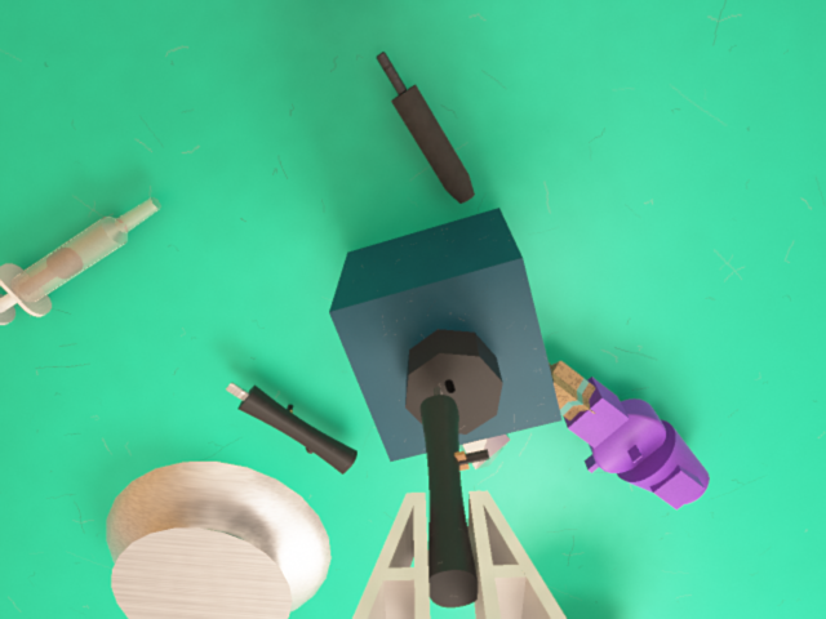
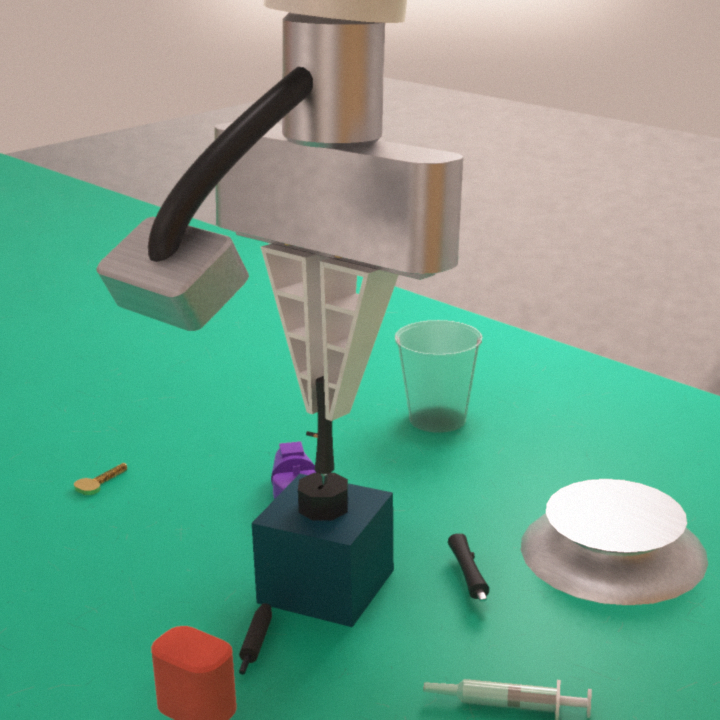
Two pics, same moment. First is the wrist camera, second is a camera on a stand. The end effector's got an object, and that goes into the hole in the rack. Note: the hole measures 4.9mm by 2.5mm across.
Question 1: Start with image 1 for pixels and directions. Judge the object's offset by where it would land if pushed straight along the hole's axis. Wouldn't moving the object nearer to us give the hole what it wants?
No

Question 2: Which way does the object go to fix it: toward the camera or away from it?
Away from the camera, 1.0 mm.

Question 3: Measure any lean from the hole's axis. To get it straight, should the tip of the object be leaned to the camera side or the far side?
Lean it 5° to the far side.

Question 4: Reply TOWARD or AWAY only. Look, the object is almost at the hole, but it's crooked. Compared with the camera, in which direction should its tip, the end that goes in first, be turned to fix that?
AWAY

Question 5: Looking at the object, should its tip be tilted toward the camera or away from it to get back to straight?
away

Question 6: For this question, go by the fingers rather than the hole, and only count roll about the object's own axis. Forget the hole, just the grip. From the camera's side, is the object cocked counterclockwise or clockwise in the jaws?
counterclockwise

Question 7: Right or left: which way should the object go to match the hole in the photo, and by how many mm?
Right, 3.5 mm

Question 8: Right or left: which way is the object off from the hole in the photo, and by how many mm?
Left, 3.5 mm
